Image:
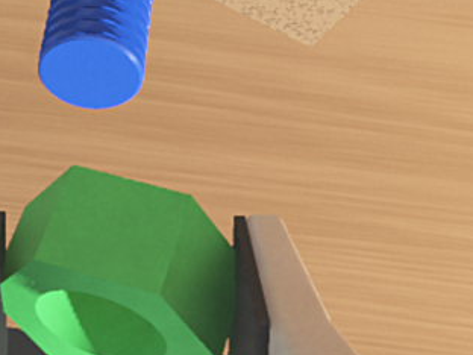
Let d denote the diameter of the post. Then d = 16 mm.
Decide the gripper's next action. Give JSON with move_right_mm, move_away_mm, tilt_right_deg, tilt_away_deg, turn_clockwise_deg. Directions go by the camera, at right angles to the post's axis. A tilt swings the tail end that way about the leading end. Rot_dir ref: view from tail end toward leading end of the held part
{"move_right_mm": -8.9, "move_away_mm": 1.0, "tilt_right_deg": 12, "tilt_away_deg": -6, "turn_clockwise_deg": 0}
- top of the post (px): (89, 75)
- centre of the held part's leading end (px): (134, 233)
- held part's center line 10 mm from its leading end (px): (109, 302)
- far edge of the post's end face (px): (86, 108)
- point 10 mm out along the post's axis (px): (81, 128)
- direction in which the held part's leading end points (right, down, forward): [0.32, -0.73, 0.60]
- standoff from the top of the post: 27 mm
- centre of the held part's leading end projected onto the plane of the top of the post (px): (151, 79)
